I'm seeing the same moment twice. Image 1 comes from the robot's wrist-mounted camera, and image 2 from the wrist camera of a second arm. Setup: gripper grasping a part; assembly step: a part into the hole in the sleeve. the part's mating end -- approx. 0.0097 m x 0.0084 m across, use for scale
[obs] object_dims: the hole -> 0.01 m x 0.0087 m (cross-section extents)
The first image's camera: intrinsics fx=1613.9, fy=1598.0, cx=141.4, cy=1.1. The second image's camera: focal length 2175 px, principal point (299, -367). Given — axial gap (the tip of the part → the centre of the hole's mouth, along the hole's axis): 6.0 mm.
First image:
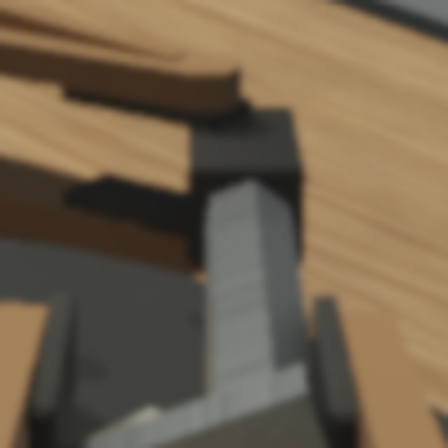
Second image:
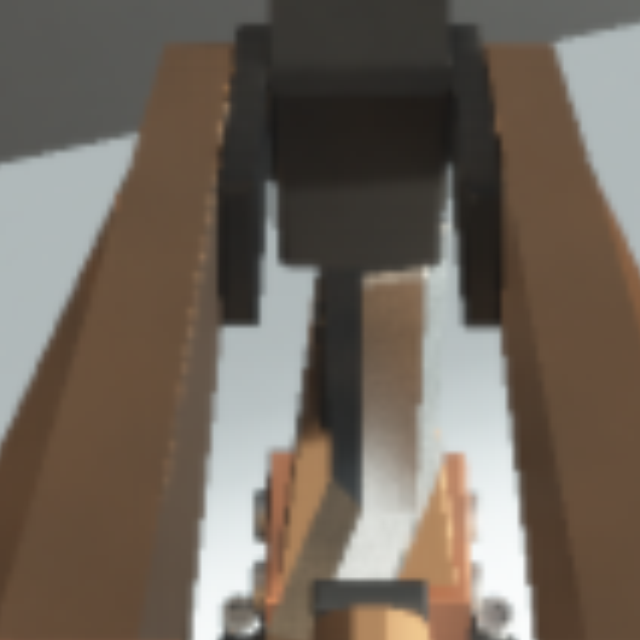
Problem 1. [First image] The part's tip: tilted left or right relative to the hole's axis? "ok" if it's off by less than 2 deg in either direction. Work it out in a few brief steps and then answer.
Tip at (247, 220)
30 mm back along its center line: (256, 340)
If it were straight, that would be at (256, 340)
The difference has a component of 0.0 px left
At about 11.24 px/mm, that's 0.0 / 11.24 = 0.0 mm
Its tail end leans asin(0.0 / 30) = 0° that way
Final answer: ok
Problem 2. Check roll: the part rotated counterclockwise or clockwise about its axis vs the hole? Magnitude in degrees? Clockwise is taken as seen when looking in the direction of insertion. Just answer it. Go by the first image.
counterclockwise, 22 deg
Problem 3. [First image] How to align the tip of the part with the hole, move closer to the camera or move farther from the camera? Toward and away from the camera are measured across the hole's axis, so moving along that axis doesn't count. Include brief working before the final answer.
The first image: tip at (247, 220), hole at (245, 217)
The second image: tip at (386, 227), hole at (359, 187)
Let g be the gap along the axis, d the offset away from the first image's camera, and s the offset to the right in the first image
s ≈ 0.1 mm
In the first image it looks 0.3 mm out along the axis: 0.35 g + 0.93 d = 0.3
In the second image it looks 2.9 mm out along the axis: 0.48 g - 0.08 d - 0.88 s = 2.9
Solving: g = 5.9 mm, d = -1.9 mm
Final answer: farther
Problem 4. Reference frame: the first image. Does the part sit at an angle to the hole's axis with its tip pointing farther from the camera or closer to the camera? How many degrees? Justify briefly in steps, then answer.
If it were straight, the part would be seen about 21° from end-on
It's seen about 21° from end-on
Its tail end leans 21 - 21 = 0°
Final answer: 0 deg
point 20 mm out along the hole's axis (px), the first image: (251, 289)
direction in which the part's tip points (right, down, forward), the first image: [0.03, -0.23, 0.97]
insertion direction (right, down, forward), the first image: [0.03, -0.23, 0.97]
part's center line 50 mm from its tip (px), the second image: (382, 486)
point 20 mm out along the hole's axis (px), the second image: (360, 309)
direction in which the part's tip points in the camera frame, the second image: [-0.02, -0.68, -0.73]
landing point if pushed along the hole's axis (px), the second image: (386, 188)
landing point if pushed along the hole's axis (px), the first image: (245, 201)
